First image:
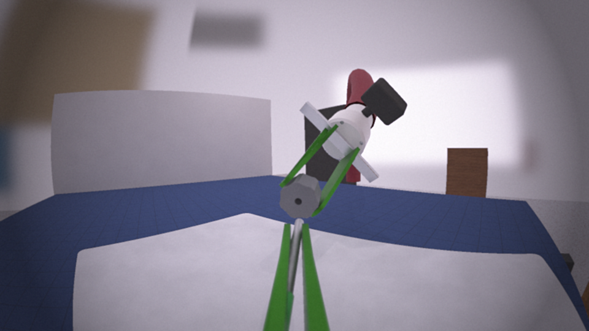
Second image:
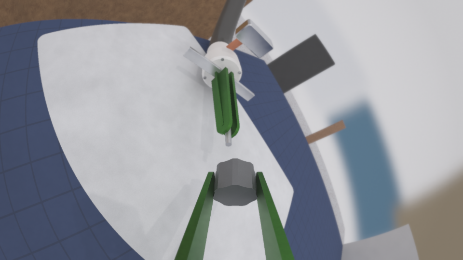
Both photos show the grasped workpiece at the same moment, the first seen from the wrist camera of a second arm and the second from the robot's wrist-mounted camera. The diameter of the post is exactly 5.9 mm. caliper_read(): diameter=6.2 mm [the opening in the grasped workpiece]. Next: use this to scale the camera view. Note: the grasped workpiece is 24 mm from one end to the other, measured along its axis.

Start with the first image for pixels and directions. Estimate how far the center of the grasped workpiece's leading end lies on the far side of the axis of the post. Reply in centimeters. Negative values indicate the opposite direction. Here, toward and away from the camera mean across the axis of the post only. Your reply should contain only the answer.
-0.30
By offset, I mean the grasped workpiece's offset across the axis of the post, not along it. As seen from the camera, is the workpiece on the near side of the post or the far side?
near
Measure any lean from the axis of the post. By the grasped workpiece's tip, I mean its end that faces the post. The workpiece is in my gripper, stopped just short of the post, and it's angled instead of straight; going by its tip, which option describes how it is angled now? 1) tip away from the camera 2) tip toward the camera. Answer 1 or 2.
1
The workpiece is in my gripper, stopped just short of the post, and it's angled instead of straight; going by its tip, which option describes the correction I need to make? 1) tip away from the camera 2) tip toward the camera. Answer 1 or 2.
2
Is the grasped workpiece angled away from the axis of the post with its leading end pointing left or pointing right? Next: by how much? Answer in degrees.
left, 6°
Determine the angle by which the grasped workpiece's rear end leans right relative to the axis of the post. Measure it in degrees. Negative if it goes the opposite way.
6
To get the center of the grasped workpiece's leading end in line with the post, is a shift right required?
yes
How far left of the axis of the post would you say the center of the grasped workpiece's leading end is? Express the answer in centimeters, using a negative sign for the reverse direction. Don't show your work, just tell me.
0.39
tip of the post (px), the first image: (299, 222)
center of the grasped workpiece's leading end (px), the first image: (298, 201)
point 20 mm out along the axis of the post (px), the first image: (301, 210)
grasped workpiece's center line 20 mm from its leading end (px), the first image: (302, 192)
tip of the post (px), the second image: (228, 144)
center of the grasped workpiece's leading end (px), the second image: (235, 171)
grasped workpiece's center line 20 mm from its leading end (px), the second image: (235, 192)
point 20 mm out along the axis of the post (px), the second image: (229, 162)
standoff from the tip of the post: 2.92 cm
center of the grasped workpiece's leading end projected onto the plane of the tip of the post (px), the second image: (233, 144)
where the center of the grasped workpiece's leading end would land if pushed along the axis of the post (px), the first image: (294, 217)
